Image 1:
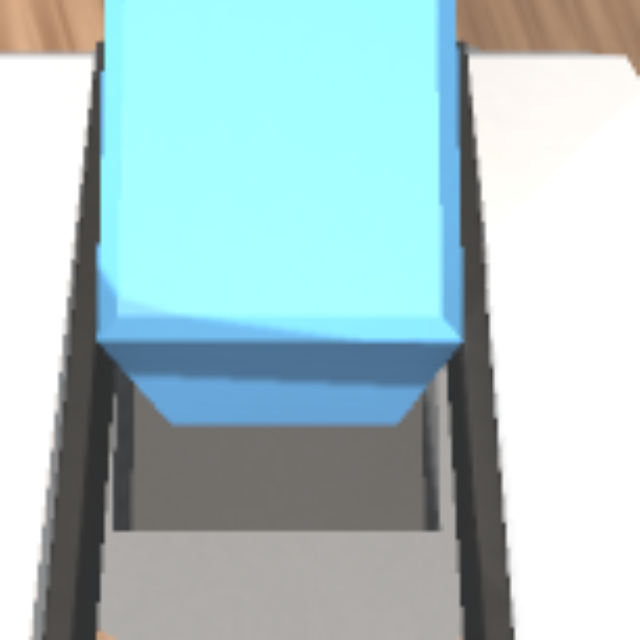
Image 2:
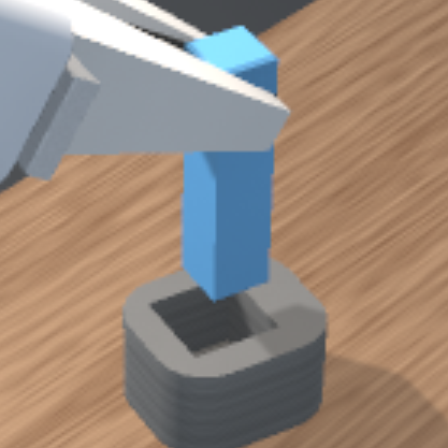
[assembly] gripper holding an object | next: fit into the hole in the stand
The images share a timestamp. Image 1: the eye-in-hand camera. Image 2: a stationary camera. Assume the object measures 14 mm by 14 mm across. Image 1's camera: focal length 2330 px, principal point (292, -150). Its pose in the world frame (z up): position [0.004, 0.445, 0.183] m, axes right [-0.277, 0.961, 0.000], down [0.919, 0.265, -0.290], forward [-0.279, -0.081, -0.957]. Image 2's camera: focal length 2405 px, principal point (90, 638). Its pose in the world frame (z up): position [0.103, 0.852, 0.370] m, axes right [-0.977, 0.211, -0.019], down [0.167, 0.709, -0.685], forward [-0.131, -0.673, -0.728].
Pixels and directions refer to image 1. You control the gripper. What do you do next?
It's lined up and straight, so guide it straight in.
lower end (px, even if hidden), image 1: (284, 310)
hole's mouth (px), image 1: (276, 364)
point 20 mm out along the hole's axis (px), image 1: (274, 337)
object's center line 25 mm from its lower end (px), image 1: (283, 262)
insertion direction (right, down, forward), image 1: [0.00, 0.29, 0.96]
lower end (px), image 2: (225, 277)
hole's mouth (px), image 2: (213, 315)
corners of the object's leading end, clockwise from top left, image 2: (187, 270), (234, 253), (263, 283), (215, 301)
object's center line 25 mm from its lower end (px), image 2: (227, 184)
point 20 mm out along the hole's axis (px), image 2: (214, 244)
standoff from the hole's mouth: 10 mm
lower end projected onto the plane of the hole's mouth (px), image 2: (224, 313)
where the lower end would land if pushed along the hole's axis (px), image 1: (284, 325)
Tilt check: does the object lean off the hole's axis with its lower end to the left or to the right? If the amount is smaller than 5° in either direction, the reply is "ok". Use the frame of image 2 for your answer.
ok
